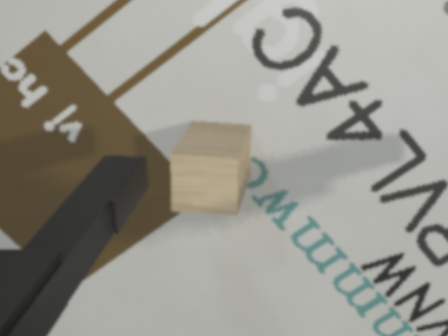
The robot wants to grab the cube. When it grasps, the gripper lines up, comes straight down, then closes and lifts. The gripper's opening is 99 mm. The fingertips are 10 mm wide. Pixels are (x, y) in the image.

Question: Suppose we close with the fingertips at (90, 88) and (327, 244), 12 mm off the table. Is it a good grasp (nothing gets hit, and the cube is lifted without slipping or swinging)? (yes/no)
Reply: yes
